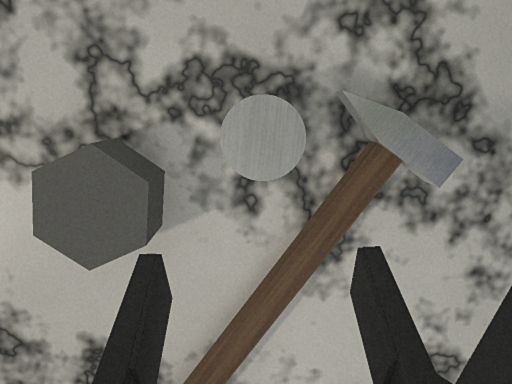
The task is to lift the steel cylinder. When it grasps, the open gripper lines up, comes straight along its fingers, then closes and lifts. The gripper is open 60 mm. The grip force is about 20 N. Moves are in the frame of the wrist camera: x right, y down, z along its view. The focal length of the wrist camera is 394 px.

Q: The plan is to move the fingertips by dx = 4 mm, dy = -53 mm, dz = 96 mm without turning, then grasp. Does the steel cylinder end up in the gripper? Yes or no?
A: Yes
